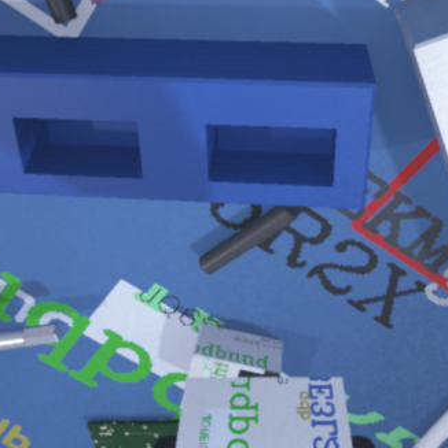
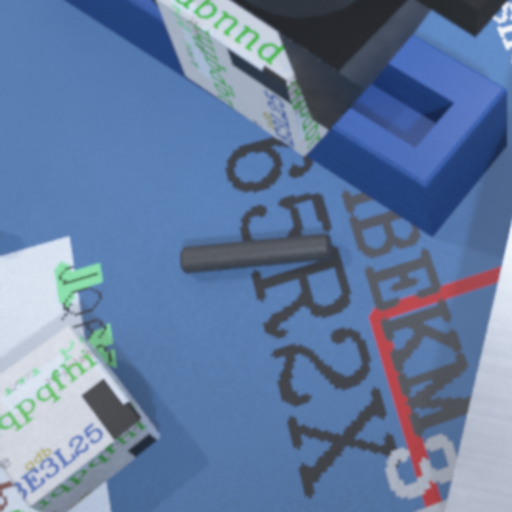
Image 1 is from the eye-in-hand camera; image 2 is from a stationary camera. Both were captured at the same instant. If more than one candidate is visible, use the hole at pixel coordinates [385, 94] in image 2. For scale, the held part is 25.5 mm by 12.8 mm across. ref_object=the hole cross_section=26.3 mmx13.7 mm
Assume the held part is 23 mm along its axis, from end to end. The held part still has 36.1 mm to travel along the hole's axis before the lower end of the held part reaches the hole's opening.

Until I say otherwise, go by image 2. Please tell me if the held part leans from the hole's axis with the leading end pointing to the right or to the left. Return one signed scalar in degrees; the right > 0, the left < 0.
-3
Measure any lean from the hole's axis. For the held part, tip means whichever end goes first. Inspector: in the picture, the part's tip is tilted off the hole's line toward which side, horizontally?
Left
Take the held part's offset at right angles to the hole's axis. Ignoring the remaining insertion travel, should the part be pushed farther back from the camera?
Yes.
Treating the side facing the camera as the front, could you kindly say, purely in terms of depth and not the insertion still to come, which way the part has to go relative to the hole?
Toward the back
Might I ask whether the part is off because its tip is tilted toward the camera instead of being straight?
No
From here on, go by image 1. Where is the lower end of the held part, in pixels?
(264, 401)
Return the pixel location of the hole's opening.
(270, 156)
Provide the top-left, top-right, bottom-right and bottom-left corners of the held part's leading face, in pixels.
(190, 377), (338, 377), (334, 424), (193, 424)
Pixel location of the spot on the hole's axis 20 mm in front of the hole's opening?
(262, 212)
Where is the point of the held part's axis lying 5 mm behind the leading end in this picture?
(264, 428)
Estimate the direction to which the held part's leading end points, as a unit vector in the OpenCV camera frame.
[0.00, -0.44, 0.90]
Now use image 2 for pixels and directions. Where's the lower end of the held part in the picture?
(270, 91)
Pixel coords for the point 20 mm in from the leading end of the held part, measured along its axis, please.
(252, 23)
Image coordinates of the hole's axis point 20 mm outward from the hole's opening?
(375, 38)
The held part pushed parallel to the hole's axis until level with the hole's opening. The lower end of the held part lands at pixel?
(306, 191)
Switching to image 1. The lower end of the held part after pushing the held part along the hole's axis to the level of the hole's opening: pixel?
(276, 261)
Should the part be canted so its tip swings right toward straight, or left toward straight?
Right
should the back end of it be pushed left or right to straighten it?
left
